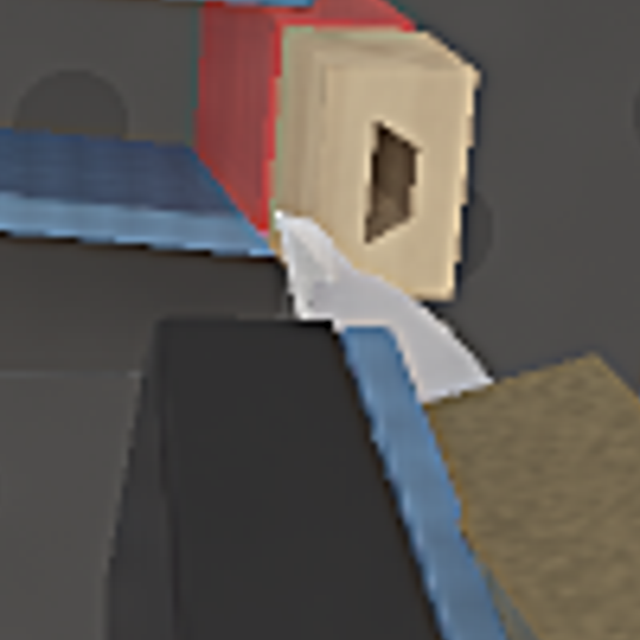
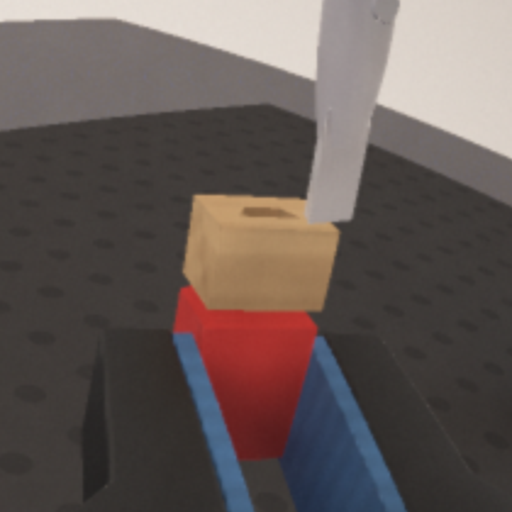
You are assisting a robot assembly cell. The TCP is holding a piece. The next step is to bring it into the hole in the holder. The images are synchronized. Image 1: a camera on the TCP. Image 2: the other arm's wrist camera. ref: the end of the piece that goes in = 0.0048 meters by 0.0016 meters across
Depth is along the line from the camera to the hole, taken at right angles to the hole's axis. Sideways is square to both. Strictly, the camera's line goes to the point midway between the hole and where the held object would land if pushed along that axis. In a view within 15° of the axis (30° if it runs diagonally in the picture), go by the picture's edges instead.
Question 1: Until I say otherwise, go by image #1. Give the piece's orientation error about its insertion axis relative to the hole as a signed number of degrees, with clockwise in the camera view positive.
-16°
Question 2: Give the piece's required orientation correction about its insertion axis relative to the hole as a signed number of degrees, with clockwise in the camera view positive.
16°
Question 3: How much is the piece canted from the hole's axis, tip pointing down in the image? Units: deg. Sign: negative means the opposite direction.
0
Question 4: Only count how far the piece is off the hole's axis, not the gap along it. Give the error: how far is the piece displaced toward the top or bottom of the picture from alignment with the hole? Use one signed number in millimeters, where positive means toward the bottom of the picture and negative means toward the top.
+3.0 mm
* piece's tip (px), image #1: (302, 257)
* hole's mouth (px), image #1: (392, 183)
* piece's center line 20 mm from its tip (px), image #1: (448, 439)
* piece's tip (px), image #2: (323, 218)
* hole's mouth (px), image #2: (266, 212)
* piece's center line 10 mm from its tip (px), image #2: (346, 95)
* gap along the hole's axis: 1.4 mm
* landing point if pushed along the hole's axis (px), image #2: (320, 235)
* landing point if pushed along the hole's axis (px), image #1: (293, 246)
